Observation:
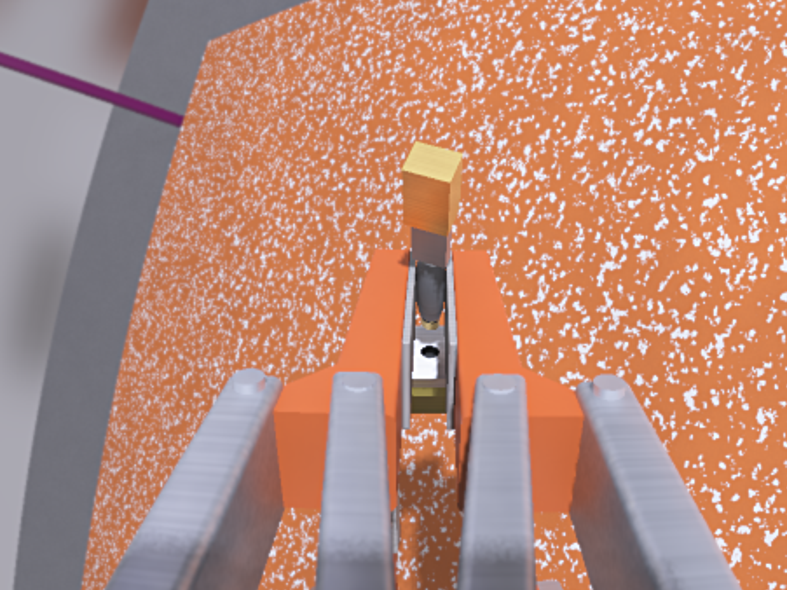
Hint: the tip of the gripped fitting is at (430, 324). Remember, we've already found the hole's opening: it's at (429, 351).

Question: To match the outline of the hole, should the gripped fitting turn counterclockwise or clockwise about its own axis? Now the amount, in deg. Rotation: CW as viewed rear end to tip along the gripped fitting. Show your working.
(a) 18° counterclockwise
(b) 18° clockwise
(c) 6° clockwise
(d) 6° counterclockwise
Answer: Across its tip, its midline runs from (421, 321) to (438, 327)
Matched to the hole, that would run from (420, 324) to (439, 324)
So it's rolled about 18° clockwise
Answer: a
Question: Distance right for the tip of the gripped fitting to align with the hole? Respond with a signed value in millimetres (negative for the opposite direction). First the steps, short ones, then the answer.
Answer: Tip at (430, 324), hole at (429, 351)
Gap along the axis ≈ 7.7 mm
Pushed straight in, it lands at (429, 337)
Its miss has a component of 0.0 px right
Scale that way ≈ 4.3 px/mm
Offset = 0.0 / 4.3 = 0.0 mm
Answer: 0.0
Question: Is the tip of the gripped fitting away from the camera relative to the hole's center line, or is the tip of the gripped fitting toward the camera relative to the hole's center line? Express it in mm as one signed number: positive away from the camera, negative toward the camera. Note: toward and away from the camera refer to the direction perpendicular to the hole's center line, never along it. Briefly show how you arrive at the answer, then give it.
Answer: Tip at (430, 324), hole at (429, 351)
Gap along the axis ≈ 7.7 mm
Pushed straight in, it lands at (429, 337)
Its miss has a component of 14.3 px away from the camera
Scale that way ≈ 3.97 px/mm
Offset = 14.3 / 3.97 = 3.6 mm
Answer: 3.6
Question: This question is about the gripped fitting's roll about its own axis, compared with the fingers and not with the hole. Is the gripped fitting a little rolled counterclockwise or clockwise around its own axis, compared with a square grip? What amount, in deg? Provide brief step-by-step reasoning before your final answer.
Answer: Across its tip, its midline runs from (421, 321) to (438, 327)
Square in the fingers, that would run from (420, 324) to (439, 324)
So it's rolled about 18° clockwise
Answer: 18° clockwise
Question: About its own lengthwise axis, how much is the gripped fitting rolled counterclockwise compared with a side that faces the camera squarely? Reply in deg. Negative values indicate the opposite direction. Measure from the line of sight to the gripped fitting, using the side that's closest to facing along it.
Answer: -18
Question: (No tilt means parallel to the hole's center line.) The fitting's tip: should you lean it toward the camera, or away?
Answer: away
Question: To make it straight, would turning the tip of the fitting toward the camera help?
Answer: No
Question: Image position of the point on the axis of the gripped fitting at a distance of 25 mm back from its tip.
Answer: (431, 261)
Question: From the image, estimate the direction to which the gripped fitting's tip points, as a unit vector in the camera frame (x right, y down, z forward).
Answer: [-0.01, 0.54, 0.84]
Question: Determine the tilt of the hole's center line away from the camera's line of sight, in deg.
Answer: 22
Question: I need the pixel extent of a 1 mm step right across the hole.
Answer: 4.3
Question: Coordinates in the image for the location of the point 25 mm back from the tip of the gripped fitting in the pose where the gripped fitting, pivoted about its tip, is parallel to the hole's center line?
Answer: (430, 271)
